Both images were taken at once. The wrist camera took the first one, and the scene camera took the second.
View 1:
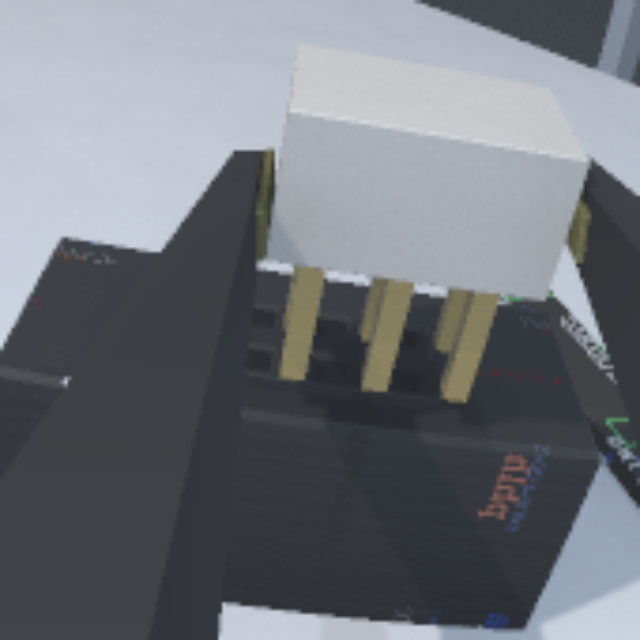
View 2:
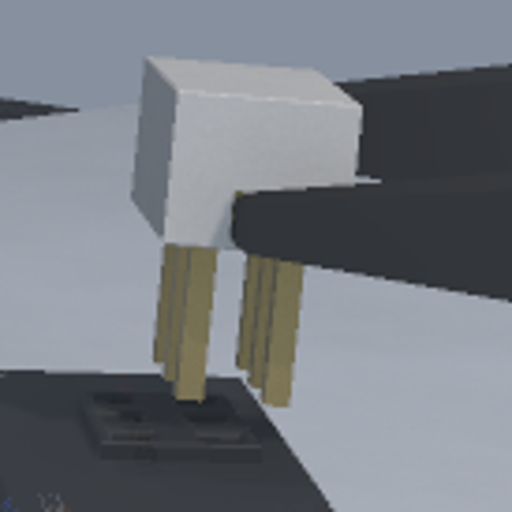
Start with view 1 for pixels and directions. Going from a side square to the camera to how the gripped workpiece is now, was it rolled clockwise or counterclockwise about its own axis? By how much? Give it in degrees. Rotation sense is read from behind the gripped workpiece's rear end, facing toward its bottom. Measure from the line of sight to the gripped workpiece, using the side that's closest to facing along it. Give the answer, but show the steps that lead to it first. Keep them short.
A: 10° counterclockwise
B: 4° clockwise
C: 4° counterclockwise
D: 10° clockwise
Across its bottom, its midline runs from (282, 345) to (460, 369)
Square to the camera, that would run from (284, 336) to (461, 379)
So it's rolled about 10° counterclockwise
=> A

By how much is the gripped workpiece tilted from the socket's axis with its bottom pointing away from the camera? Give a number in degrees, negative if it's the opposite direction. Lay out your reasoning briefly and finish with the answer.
Bottom at (372, 358)
30 mm back along its center line: (414, 183)
If it were straight, that would be at (414, 179)
The difference has a component of 3.8 px closer to the camera
At about 2.83 px/mm, that's 3.8 / 2.83 = 1.3 mm
Its rear end leans asin(1.3 / 30) = 2° that way, so its bottom points farther from the camera
=> +2

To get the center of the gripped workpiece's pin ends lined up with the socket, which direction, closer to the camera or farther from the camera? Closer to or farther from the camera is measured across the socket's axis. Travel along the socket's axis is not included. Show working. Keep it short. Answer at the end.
View 1: bottom at (372, 358), socket at (332, 345)
View 2: bottom at (219, 382), socket at (166, 417)
Let g be the gap along the axis, d the offset away from view 1's camera, and s the offset to the right in view 1
s ≈ 6.6 mm
In view 1 it looks -0.7 mm out along the axis: 0.83 g + 0.55 d - 0.01 s = -0.7
In view 2 it looks 7.1 mm across the axis (right is positive): -1.0 d = 7.1
Solving: g = 3.9 mm, d = -7.1 mm
=> Farther

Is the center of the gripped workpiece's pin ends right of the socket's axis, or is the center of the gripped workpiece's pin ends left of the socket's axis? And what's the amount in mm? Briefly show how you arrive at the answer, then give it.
Bottom at (372, 358), socket at (332, 345)
Gap along the axis ≈ 4.0 mm
Pushed straight in, it lands at (367, 379)
Its miss has a component of 42.3 px right
Scale that way ≈ 6.39 px/mm
Offset = 42.3 / 6.39 = 6.6 mm
=> Right, 6.6 mm
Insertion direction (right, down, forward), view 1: [-0.17, 0.90, 0.41]
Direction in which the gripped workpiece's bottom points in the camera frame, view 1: [-0.17, 0.88, 0.45]
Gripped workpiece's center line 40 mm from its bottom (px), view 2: (248, 100)
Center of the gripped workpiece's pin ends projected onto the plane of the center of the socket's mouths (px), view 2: (217, 410)

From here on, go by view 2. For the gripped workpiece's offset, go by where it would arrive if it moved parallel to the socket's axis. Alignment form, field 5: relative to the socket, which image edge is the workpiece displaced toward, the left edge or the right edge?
Right edge

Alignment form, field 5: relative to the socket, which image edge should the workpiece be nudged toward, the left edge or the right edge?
Left edge

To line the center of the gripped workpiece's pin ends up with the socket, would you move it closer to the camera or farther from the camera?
Closer

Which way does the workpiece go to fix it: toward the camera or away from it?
Toward the camera, 6.6 mm.
